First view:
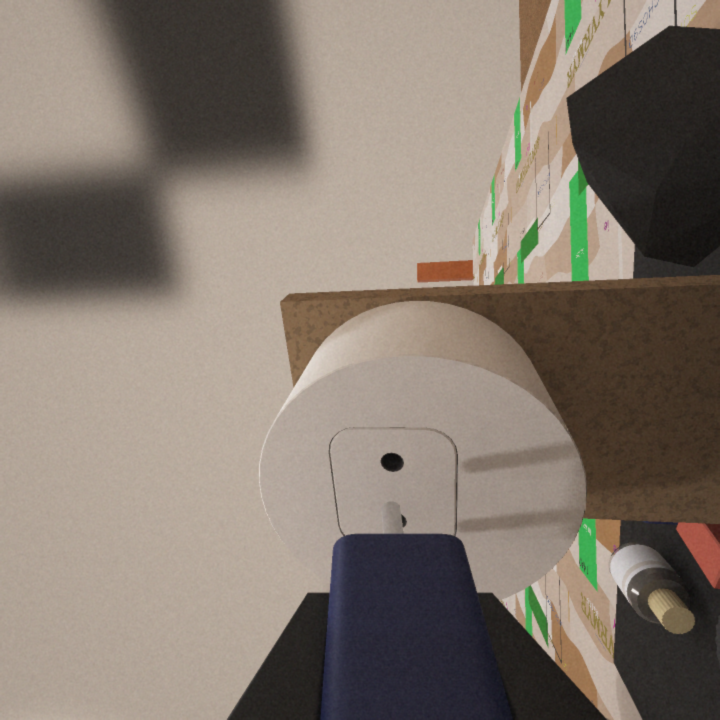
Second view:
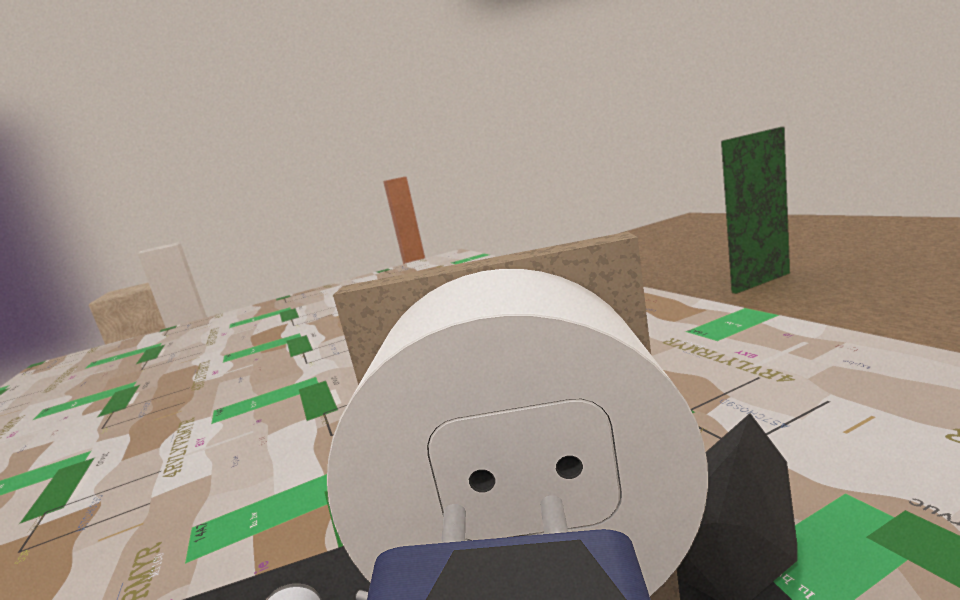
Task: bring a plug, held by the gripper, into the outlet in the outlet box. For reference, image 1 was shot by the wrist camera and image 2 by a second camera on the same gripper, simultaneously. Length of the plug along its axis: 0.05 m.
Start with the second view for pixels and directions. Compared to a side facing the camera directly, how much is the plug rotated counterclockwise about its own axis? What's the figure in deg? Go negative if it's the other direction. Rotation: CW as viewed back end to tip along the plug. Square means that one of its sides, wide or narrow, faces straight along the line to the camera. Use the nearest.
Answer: 3

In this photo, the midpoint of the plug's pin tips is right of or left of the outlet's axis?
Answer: Left

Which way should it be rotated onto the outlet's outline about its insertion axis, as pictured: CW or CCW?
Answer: CCW

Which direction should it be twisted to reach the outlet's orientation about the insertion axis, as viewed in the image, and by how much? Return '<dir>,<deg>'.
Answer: counterclockwise,5

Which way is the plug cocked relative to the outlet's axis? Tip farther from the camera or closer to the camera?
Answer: Closer

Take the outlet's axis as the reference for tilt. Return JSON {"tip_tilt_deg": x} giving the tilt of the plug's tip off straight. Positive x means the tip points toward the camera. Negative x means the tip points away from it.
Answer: {"tip_tilt_deg": 8}

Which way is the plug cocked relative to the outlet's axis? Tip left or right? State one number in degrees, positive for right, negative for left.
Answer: -1
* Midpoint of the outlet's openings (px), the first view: (394, 492)
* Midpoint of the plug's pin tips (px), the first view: (389, 537)
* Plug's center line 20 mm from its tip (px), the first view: (396, 617)
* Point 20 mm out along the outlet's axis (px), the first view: (387, 557)
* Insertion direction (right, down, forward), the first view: [0.14, -0.41, 0.90]
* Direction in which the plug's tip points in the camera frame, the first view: [0.00, -0.40, 0.92]
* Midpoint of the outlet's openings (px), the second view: (525, 474)
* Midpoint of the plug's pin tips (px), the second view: (502, 506)
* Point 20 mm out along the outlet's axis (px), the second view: (532, 541)
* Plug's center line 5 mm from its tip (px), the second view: (503, 526)
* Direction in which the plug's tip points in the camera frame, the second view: [0.00, -0.40, 0.92]
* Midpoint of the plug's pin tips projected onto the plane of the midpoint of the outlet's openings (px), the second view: (501, 475)
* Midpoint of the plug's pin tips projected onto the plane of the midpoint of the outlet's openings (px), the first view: (392, 507)
